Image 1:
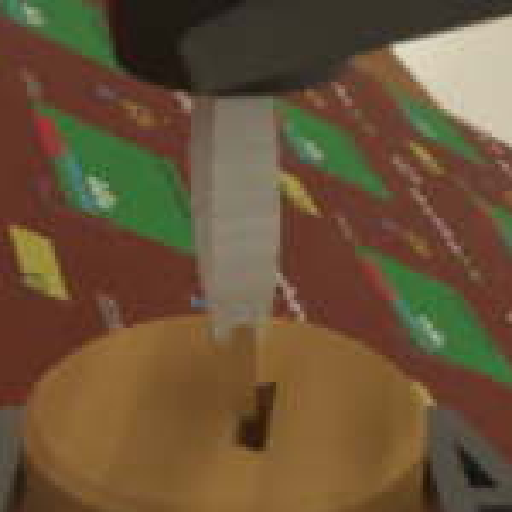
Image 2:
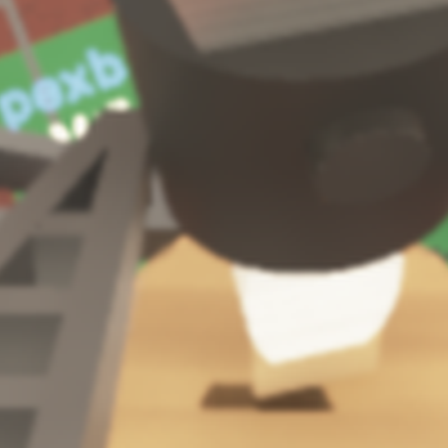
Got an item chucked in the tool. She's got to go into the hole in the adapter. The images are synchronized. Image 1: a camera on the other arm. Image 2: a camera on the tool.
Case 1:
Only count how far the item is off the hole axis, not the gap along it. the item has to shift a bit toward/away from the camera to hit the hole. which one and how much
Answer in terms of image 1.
toward, 5 mm

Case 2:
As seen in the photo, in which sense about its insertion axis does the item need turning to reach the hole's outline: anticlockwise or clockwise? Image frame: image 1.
clockwise

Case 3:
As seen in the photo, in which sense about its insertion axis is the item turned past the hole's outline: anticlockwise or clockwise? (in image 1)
anticlockwise

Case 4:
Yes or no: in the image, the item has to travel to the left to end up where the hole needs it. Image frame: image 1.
No

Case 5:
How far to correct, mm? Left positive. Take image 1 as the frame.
-2 mm
